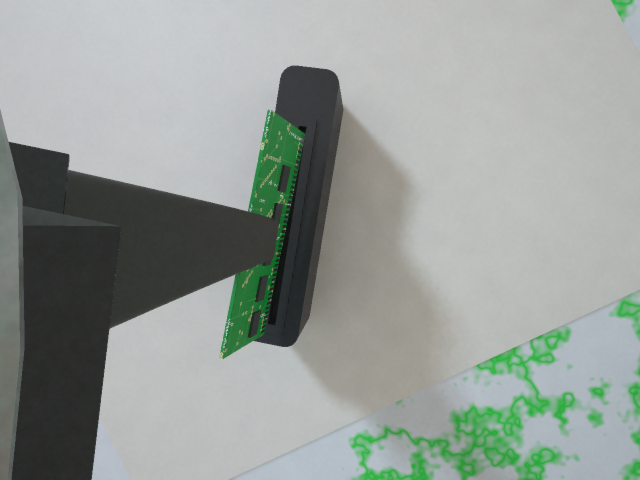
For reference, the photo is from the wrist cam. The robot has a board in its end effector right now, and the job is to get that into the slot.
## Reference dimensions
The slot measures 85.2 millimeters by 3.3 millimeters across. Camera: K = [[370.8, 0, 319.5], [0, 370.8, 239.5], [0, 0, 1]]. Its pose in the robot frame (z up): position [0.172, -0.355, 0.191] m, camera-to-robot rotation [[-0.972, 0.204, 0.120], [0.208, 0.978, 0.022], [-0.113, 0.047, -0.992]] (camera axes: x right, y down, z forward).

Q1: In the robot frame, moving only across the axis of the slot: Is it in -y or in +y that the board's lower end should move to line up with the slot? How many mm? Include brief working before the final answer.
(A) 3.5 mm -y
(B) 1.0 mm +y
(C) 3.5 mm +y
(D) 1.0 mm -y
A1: Move right ≈ 0.5 mm, along [-0.98, 0.21, 0.00]
Move down in the image ≈ -3.7 mm, along [0.21, 0.98, 0.00]
y: 0.5 × 0.21 + -3.7 × 0.98 = -3.5 mm
Answer: A

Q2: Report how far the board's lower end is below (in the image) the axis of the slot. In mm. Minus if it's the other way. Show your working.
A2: Leading end at [282, 236], slot at [286, 227]
Gap along the axis ≈ 6.2 mm
Pushed straight in, it lands at [285, 235]
Its miss has a component of 8.7 px down in the image
Scale that way ≈ 2.36 px/mm
Offset = 8.7 / 2.36 = 3.7 mm
Answer: +3.7

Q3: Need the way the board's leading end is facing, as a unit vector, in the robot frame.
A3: [-0.18, 0.06, -0.98]

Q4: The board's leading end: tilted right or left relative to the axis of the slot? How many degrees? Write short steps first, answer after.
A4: Leading end at [282, 236]
10 mm back along its center line: [272, 236]
If it were straight, that would be at [277, 237]
The difference has a component of 4.9 px left
At about 2.57 px/mm, that's 4.9 / 2.57 = 1.9 mm
Its rear end leans asin(1.9 / 10) = 11° that way, so its leading end points right
Answer: 11° right

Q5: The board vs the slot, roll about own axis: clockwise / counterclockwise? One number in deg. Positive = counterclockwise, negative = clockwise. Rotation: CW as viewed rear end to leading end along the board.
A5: -3

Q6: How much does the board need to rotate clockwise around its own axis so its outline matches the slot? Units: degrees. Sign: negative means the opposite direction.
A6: -3

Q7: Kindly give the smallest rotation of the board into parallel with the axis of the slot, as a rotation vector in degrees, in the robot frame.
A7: [-3, -11, 0]

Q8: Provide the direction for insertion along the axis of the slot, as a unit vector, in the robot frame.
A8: [0.00, 0.00, -1.00]

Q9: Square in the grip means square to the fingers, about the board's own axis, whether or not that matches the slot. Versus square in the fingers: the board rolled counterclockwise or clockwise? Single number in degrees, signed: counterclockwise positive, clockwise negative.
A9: -3
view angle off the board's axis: 23°
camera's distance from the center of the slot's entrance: 15.8 cm
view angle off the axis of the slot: 12°
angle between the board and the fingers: 0°
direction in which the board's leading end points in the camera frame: [0.30, -0.03, 0.95]
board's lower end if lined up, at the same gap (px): [283, 227]
